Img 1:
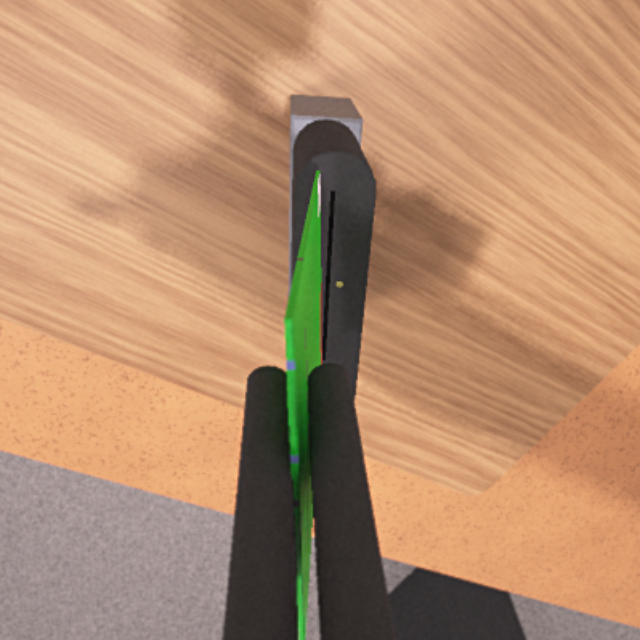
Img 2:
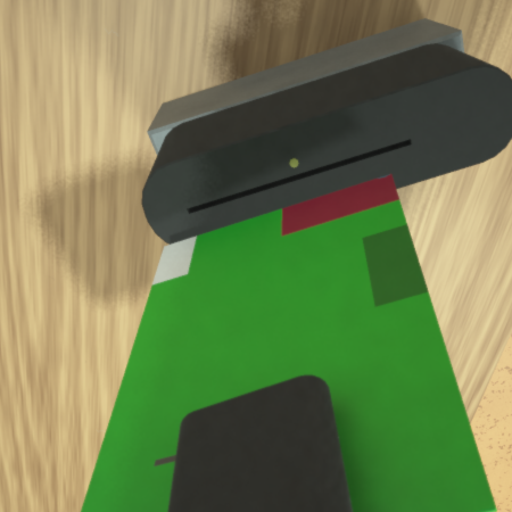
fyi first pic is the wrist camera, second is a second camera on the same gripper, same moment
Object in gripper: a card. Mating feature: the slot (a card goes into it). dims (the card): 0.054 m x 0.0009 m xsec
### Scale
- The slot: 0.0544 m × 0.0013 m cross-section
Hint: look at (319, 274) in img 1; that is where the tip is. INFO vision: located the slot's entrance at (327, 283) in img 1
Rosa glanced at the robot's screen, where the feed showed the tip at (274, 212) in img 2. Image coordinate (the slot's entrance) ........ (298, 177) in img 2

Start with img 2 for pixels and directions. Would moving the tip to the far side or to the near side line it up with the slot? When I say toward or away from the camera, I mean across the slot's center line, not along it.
Near side
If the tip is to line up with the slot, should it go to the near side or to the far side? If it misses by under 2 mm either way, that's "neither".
Near side
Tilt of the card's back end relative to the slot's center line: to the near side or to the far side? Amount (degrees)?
Far side, 6.0°
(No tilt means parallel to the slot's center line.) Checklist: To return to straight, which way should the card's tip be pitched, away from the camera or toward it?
The tip should be pitched 6.0° away from the camera.
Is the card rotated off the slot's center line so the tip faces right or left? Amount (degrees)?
Right, 4.9°
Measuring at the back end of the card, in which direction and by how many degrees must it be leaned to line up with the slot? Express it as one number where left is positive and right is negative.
-4.9°
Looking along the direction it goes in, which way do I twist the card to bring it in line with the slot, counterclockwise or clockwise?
Twist it 2.9° clockwise.
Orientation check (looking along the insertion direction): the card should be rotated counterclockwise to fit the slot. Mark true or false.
False
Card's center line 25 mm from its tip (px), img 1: (315, 313)
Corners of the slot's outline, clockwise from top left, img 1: (330, 194), (335, 194), (325, 357), (321, 357)
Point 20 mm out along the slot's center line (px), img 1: (333, 318)
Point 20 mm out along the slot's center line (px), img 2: (305, 206)
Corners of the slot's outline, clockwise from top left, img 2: (190, 207), (406, 140), (407, 145), (192, 212)
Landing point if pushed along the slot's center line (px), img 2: (272, 199)
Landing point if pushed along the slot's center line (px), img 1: (317, 260)
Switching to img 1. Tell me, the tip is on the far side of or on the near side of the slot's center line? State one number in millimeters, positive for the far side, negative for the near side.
-7.6
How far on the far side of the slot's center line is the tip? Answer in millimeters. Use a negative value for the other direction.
-7.6
